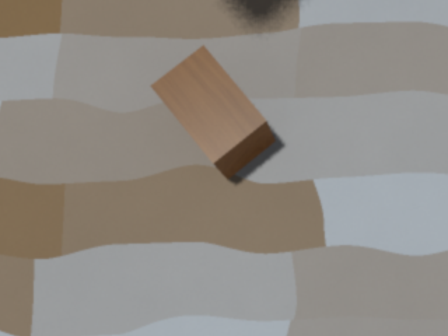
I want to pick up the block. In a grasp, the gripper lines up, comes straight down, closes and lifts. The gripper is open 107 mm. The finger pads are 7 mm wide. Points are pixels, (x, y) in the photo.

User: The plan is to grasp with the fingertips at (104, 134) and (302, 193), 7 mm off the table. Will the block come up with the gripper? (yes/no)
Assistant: no
